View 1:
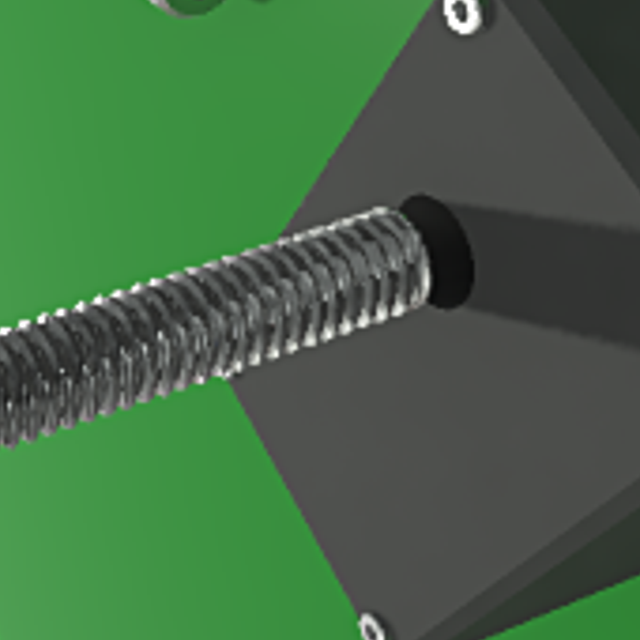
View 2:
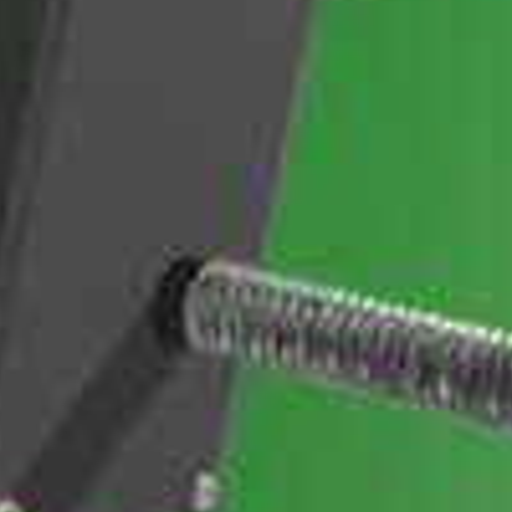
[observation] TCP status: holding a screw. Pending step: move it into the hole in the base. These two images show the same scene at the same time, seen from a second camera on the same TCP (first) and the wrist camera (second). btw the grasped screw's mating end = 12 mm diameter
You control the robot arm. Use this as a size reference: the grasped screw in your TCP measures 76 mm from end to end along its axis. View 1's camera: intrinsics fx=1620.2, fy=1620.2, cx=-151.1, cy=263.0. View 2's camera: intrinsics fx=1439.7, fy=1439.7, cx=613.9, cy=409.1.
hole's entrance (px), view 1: (432,252)
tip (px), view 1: (399,257)
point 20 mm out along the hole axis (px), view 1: (275,304)
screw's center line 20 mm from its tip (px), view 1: (241,310)
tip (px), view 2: (208,304)
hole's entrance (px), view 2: (181,304)
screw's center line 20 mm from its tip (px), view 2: (343,339)
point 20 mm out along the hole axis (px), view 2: (315,339)
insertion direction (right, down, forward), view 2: [-0.93, -0.24, 0.27]
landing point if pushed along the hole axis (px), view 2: (186,298)
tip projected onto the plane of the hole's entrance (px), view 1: (425,249)

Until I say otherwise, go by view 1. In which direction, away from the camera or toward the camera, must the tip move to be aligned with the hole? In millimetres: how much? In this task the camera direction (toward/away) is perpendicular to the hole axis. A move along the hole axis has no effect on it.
toward, 1 mm

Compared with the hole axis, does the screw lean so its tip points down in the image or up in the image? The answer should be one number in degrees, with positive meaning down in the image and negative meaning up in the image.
0

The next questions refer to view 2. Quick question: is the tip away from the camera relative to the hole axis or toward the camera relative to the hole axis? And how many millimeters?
away, 1 mm

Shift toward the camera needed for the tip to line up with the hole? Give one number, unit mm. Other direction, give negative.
1
